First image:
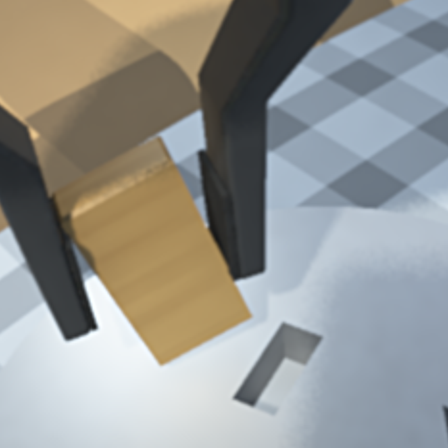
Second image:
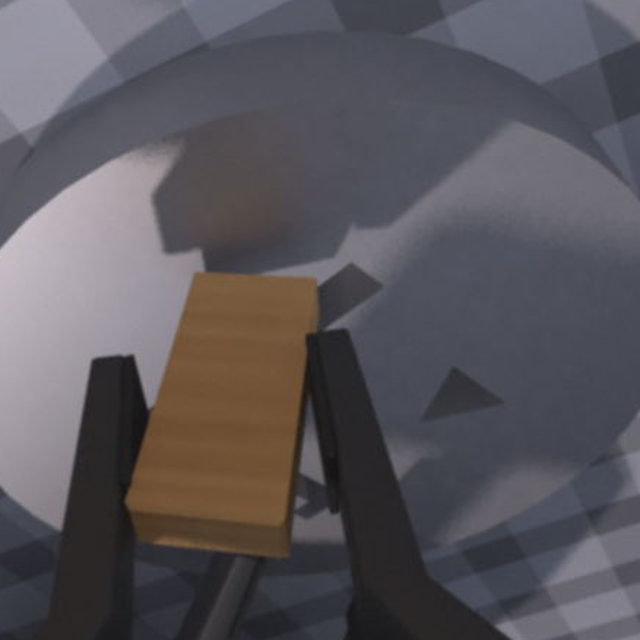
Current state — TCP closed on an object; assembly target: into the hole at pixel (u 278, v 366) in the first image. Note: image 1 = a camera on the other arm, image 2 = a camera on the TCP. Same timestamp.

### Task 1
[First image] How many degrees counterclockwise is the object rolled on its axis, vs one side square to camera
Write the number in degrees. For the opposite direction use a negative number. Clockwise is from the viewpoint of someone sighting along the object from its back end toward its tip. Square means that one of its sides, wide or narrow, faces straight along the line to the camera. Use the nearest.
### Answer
-5

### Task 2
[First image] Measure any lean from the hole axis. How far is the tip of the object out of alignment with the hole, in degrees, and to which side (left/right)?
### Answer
14 degrees, right

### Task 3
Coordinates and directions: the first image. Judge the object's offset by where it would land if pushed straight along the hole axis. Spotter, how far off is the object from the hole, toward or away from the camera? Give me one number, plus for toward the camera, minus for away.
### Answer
-6.1 mm

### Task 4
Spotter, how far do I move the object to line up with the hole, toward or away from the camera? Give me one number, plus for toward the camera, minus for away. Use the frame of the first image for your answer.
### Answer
+6.1 mm

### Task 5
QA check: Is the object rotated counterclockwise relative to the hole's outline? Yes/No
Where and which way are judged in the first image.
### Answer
No

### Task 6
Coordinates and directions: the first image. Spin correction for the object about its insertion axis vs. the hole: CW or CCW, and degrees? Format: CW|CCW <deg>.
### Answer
CCW 40
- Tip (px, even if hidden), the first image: (200, 329)
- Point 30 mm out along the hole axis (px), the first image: (268, 221)
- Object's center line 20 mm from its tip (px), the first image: (149, 244)
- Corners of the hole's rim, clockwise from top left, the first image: (282, 321), (323, 336), (274, 416), (231, 398)
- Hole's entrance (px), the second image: (323, 306)
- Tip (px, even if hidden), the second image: (257, 290)
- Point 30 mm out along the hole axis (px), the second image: (366, 509)
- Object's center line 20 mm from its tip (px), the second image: (230, 419)
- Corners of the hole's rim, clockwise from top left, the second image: (263, 326), (351, 262), (385, 286), (298, 347)
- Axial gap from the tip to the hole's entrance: 3.8 mm
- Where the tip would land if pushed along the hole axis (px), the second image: (254, 269)
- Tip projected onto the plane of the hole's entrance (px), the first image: (203, 345)

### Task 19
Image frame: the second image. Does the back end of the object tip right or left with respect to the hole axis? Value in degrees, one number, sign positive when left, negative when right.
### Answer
14

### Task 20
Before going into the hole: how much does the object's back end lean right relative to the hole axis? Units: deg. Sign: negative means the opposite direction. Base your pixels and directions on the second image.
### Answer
-14
